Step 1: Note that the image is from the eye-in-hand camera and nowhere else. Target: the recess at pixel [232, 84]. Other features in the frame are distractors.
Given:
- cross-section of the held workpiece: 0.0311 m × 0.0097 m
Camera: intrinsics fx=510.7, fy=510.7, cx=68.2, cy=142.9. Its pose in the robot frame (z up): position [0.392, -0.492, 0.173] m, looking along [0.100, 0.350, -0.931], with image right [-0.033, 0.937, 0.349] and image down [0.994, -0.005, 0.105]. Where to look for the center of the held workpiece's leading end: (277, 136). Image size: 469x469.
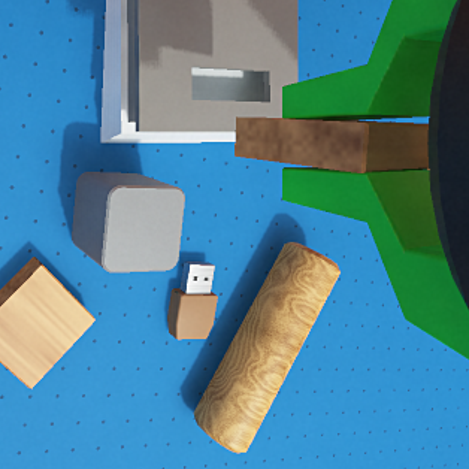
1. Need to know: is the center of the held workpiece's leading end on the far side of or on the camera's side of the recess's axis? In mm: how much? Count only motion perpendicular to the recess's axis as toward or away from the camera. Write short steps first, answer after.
Leading end at (277, 136), recess at (232, 84)
Gap along the axis ≈ 39.3 mm
Pushed straight in, it lands at (190, 138)
Its miss has a component of 45.7 px towards the camera
Scale that way ≈ 2.48 px/mm
Offset = 45.7 / 2.48 = 18.4 mm
=> camera's side, 18.4 mm
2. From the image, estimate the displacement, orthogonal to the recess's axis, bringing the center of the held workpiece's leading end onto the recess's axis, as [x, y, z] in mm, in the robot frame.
[-18.2, 16.7, -1.9]
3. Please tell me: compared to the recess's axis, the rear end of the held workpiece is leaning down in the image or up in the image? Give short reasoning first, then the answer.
Leading end at (277, 136)
30 mm back along its center line: (396, 146)
If it were straight, that would be at (384, 134)
The difference has a component of 13.2 px down in the image
At about 4.83 px/mm, that's 13.2 / 4.83 = 2.7 mm
Its rear end leans asin(2.7 / 30) = 5° that way, so its leading end points up in the image
=> down
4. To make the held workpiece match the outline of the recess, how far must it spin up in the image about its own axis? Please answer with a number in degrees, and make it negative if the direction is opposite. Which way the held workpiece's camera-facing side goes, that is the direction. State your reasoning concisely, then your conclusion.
Across its leading end, its midline runs from (276, 153) to (278, 120)
Matched to the recess, that would run from (276, 153) to (278, 119)
So it's rolled about 0°
=> 0
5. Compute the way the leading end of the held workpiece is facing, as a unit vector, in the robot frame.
[0.03, -0.12, -0.99]
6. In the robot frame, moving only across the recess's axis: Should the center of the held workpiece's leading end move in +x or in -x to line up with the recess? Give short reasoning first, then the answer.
Move down in the image ≈ -16.5 mm, along [0.99, 0.10, 0.10]
Move away from the camera ≈ 18.5 mm, along [-0.10, 1.00, -0.01]
x: -16.5 × 0.99 + 18.5 × -0.1 = -18.2 mm
=> -x
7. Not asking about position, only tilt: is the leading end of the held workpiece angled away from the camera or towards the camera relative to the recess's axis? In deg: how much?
towards, 7°
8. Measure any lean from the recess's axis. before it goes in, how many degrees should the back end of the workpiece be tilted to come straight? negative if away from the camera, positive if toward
+7°
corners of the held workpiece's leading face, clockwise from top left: (236, 119), (316, 120), (314, 152), (234, 153)
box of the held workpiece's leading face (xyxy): [234, 119, 316, 153]
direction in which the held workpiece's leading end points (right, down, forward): [-0.46, -0.08, 0.88]
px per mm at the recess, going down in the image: 2.9
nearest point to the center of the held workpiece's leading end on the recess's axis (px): (326, 69)
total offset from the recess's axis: 24.8 mm
